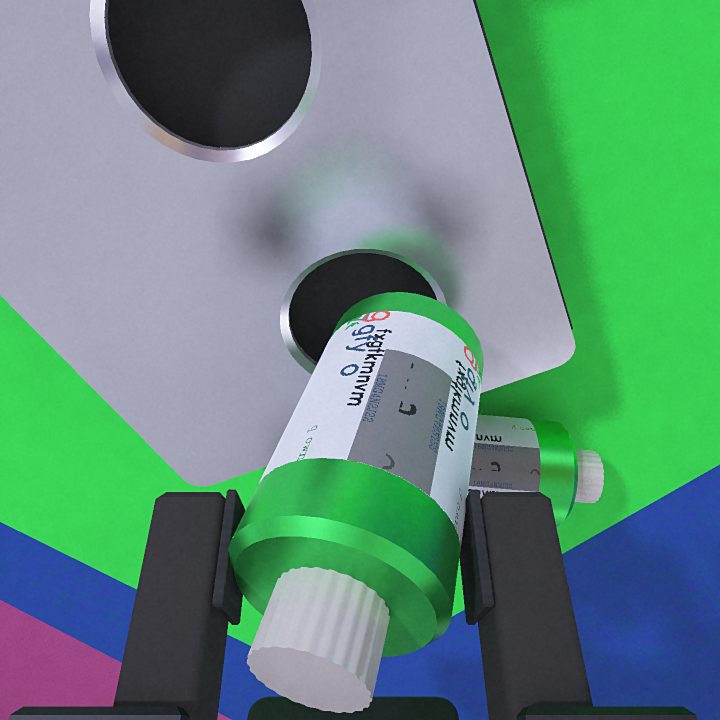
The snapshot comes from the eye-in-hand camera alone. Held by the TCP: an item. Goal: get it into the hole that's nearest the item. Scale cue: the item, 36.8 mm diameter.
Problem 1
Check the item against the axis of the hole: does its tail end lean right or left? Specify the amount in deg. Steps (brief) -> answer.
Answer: Leading end at [407, 353]
50 mm back along its center line: [356, 520]
If it were straight, that would be at [429, 525]
The difference has a component of 72.0 px left
At about 5.71 px/mm, that's 72.0 / 5.71 = 12.6 mm
Its tail end leans asin(12.6 / 50) = 15° that way, so its leading end points right
Answer: left, 15°
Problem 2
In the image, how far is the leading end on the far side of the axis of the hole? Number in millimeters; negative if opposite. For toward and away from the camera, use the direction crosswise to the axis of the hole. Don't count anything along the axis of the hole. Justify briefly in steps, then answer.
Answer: Leading end at [407, 353], hole at [364, 325]
Gap along the axis ≈ 10.3 mm
Pushed straight in, it lands at [404, 329]
Its miss has a component of 7.3 px to the far side
Scale that way ≈ 3.21 px/mm
Offset = 7.3 / 3.21 = 2.3 mm
Answer: 2.3
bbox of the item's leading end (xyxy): [342, 295, 475, 403]
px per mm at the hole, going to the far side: 3.2
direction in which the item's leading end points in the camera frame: [0.25, -0.60, 0.76]
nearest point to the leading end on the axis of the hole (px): [364, 349]
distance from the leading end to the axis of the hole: 10.5 mm
